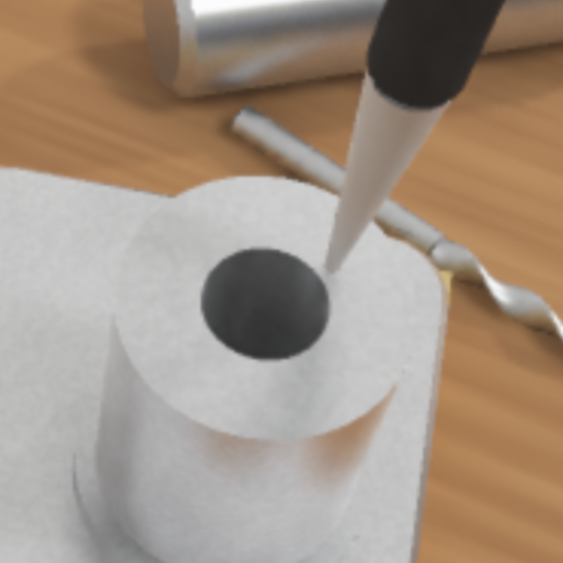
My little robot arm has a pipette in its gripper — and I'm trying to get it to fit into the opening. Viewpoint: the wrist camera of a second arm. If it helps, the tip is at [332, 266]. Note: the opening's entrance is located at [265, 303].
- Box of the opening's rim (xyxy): [200, 248, 330, 360]
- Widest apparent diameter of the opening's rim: 130 px
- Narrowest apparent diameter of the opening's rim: 111 px
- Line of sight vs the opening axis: 31°
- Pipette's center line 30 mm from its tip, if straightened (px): [406, 31]
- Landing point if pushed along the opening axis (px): [329, 274]
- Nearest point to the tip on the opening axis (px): [267, 295]
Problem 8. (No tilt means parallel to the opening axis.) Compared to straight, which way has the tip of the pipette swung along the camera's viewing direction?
Away from the camera
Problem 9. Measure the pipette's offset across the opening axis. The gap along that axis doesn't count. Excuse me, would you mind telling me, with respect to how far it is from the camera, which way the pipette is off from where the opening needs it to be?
Too far from the camera
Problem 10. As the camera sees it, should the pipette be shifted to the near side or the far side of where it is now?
the near side
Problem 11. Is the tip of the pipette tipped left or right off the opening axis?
Left
